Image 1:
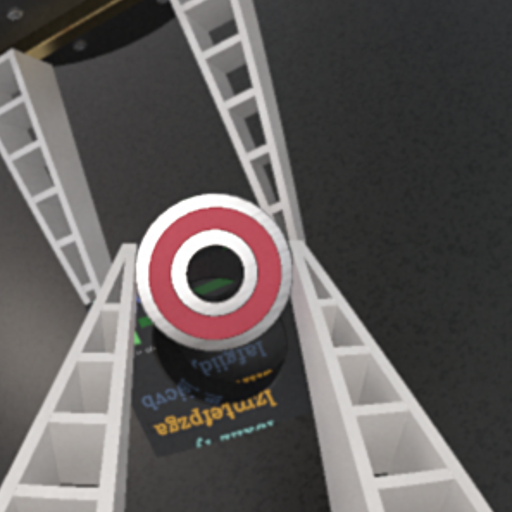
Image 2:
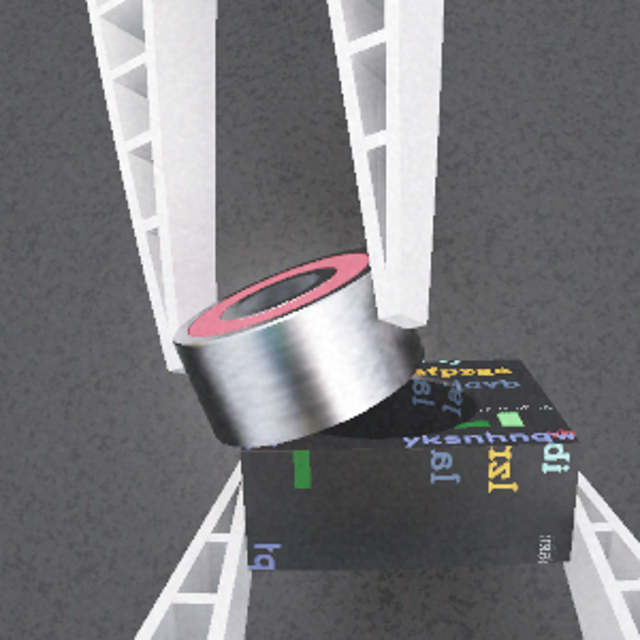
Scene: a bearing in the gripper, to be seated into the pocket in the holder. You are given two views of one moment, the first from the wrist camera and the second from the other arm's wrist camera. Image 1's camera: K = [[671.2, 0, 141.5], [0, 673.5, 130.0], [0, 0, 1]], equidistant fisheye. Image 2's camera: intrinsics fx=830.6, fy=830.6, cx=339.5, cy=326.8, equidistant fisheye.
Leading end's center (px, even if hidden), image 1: (210, 269)
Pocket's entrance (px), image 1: (218, 344)
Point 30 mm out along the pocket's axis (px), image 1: (184, 391)
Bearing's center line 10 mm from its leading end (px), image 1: (213, 271)
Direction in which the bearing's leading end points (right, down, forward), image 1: [0.05, 0.15, 0.99]
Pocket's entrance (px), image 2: (378, 402)
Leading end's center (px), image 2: (318, 388)
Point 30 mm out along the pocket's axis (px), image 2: (376, 230)
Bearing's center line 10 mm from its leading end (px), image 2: (292, 328)
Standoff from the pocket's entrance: 8.9 mm
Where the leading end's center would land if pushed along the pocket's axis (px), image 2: (319, 444)
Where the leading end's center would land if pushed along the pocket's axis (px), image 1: (219, 260)
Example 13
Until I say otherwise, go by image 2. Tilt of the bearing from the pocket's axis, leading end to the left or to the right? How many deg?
Right, 20.1°
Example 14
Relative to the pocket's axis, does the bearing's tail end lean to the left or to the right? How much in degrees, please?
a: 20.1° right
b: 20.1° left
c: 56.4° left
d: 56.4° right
b
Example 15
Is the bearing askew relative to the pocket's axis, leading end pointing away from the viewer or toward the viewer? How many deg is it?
Away, 2.5°
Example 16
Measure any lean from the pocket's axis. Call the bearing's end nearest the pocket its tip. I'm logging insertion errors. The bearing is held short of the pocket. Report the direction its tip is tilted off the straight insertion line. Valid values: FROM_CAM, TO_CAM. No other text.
FROM_CAM
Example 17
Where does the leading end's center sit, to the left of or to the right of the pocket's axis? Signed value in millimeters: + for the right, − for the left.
-9.6
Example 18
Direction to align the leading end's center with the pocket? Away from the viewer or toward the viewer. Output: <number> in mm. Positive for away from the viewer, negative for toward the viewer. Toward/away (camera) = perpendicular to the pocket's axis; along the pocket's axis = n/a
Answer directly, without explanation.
+19.8
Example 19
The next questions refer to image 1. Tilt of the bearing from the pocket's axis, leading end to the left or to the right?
Left
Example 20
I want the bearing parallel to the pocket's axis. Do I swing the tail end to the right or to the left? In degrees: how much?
Left, 16.9°
